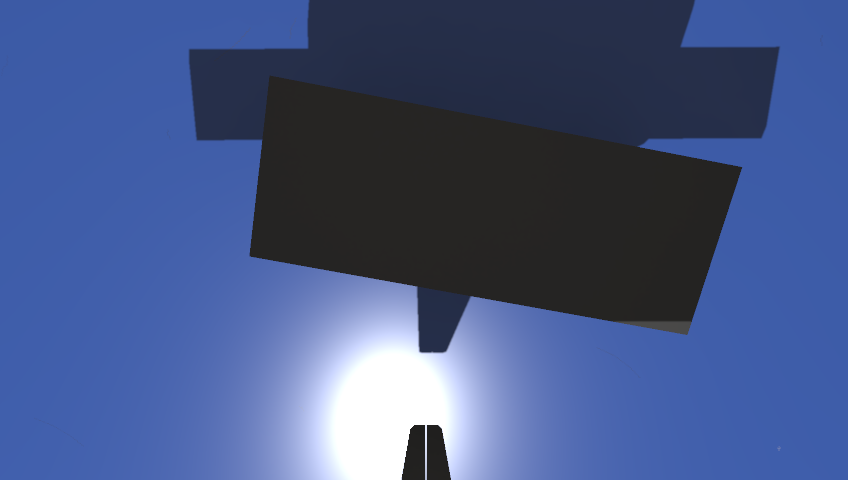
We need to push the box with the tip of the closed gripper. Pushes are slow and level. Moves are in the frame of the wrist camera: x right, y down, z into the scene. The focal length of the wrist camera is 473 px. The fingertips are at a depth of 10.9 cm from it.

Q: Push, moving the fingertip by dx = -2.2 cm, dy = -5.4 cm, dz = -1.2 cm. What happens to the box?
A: It slides, and turns clockwise by about 15° (seen from above).

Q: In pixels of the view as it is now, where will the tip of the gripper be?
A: [318, 192]

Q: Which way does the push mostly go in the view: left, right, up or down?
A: up

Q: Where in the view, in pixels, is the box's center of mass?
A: [477, 197]

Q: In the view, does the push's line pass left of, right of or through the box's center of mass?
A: Left of it
